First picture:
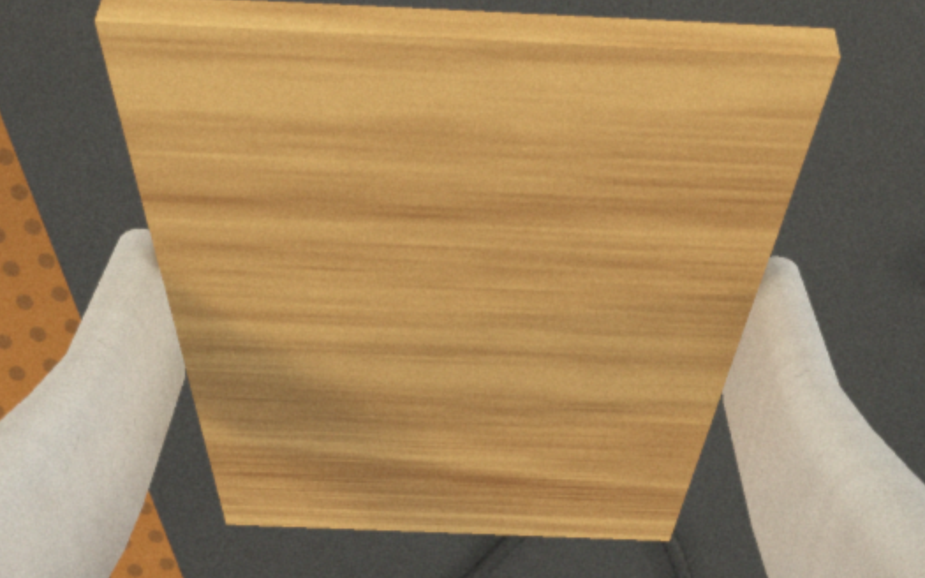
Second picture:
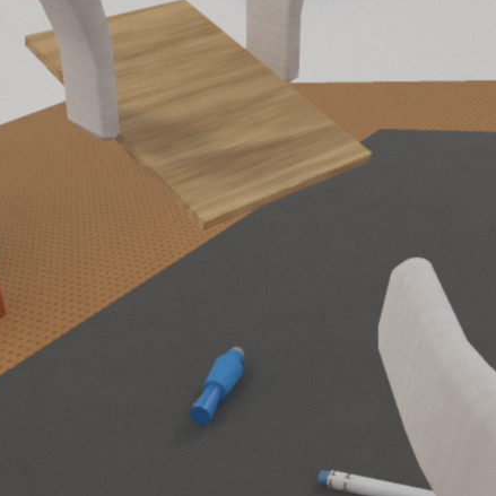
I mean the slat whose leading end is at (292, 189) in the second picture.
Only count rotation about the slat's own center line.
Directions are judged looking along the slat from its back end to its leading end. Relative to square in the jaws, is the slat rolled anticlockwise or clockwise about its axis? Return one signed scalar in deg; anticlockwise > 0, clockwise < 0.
0

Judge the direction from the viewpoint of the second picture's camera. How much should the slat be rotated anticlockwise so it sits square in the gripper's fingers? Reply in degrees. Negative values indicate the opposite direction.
0
